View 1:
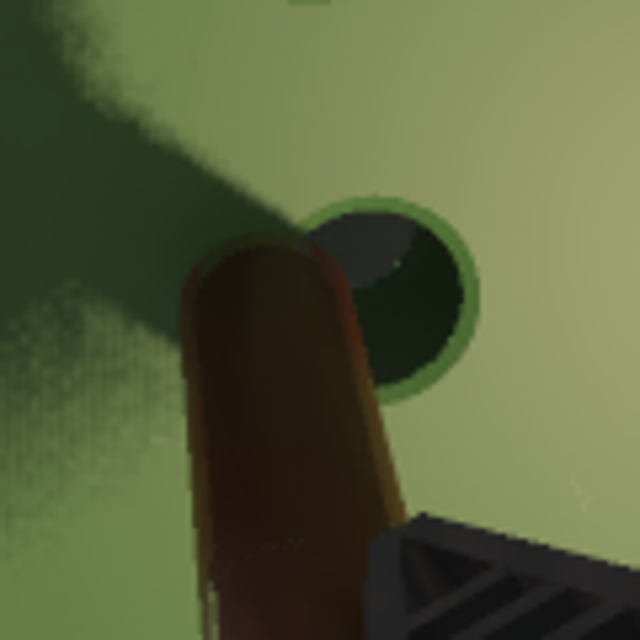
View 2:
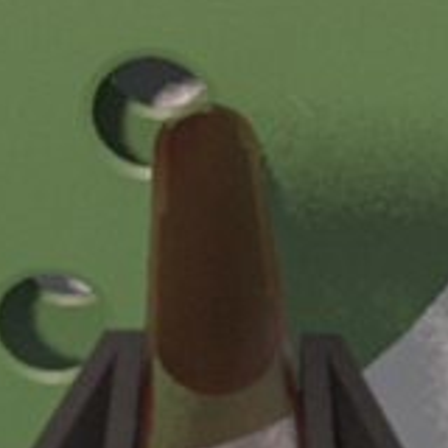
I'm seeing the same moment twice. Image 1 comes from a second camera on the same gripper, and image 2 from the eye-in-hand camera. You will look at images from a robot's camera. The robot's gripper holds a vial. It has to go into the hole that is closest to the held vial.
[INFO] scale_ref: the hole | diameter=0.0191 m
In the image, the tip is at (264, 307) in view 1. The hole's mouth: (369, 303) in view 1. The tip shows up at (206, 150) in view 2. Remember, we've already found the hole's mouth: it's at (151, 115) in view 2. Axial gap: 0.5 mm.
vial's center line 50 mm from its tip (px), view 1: (305, 557)
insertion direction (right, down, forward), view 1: [-0.12, -0.49, 0.86]
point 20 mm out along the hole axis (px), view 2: (142, 164)
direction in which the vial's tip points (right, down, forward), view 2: [-0.05, -0.36, 0.93]
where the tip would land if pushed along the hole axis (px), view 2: (206, 148)
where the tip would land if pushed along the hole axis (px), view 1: (264, 306)
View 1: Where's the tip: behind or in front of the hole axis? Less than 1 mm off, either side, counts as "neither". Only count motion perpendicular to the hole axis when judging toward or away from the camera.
in front
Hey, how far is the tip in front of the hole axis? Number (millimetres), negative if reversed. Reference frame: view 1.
3.2
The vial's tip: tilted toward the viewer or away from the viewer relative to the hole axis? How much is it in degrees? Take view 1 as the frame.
toward, 1 deg
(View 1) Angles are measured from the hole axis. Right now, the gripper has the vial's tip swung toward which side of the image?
Right
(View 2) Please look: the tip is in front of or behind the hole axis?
behind
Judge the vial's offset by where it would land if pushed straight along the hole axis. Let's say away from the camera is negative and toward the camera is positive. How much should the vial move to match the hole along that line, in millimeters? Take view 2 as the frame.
+4.7 mm
